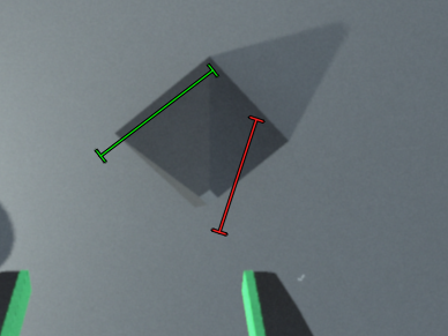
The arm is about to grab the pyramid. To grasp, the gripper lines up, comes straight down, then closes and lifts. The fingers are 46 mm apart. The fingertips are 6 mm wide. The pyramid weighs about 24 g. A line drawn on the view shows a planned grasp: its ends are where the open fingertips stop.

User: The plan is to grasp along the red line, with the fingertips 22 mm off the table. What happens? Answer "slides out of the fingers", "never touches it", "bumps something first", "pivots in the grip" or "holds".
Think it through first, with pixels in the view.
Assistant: Open fingertips: [219, 232] and [256, 119]
Way in: clear.
The fingers overlap it by 8 mm from their tips.
They meet a corner or a slope.
That's too steep for friction to hold.
Answer: slides out of the fingers
